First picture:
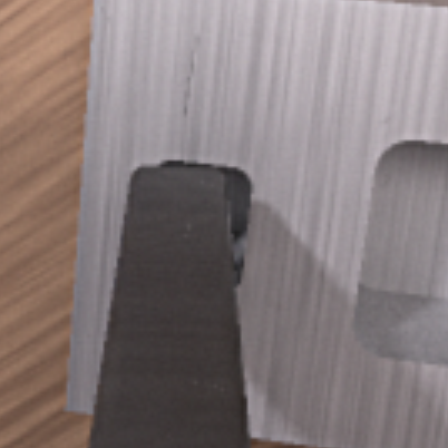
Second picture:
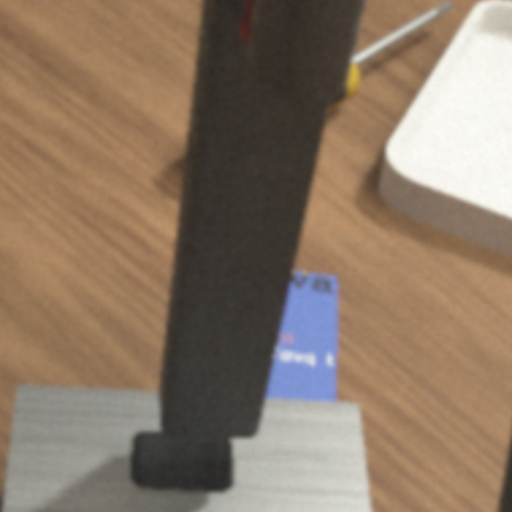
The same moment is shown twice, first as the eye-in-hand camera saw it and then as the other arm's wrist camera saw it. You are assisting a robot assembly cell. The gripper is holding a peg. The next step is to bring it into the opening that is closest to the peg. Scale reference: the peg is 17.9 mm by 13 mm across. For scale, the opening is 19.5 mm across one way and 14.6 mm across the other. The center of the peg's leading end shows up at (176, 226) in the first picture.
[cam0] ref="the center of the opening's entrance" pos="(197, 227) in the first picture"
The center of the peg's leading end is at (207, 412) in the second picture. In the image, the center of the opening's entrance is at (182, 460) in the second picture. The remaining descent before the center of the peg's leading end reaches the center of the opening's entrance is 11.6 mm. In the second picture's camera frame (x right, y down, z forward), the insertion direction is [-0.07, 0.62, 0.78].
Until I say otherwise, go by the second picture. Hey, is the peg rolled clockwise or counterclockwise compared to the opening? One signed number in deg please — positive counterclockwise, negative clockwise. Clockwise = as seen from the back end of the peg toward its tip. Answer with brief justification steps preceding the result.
Across its tip, its midline runs from (164, 412) to (250, 413)
Matched to the opening, that would run from (164, 410) to (250, 415)
So it's rolled about 3° counterclockwise
Answer: 3
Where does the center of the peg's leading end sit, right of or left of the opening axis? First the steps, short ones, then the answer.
Tip at (207, 412), opening at (182, 460)
Gap along the axis ≈ 11.6 mm
Pushed straight in, it lands at (202, 453)
Its miss has a component of 18.8 px right
Scale that way ≈ 5.31 px/mm
Offset = 18.8 / 5.31 = 3.5 mm
Answer: Right
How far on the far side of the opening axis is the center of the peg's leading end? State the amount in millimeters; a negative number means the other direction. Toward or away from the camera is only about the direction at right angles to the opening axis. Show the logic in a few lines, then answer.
The second picture: tip at (207, 412), opening at (182, 460)
The first picture: tip at (176, 226), opening at (197, 227)
Let g be the gap along the axis, d the offset away from the second picture's camera, and s the offset to the right in the second picture
s ≈ 3.5 mm
In the second picture it looks 9.3 mm out along the axis: 0.65 g + 0.76 d - 0.01 s = 9.3
In the first picture it looks -2.7 mm across the axis (right is positive): -1.0 d - 0.07 s = -2.7
Solving: g = 11.5 mm, d = 2.5 mm
Answer: 2.5
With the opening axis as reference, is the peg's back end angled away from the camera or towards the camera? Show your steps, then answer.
If it were straight, the peg would be seen about 43° from end-on
It's seen about 37° from end-on
Its back end leans 43 - 37 = 6° towards the camera, so its tip points away from the camera
Answer: Towards
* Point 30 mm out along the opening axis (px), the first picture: (174, 305)
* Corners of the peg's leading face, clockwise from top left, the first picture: (138, 170), (219, 172), (214, 282), (135, 279)
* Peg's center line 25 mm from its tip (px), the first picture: (174, 296)
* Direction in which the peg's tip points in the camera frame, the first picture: [0.08, -0.29, 0.95]
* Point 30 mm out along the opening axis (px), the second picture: (196, 347)
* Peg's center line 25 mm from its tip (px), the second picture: (222, 323)
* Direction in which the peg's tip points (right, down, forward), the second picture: [-0.07, 0.54, 0.84]
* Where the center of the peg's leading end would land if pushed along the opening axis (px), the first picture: (185, 201)
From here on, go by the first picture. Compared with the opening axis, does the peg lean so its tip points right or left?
Left
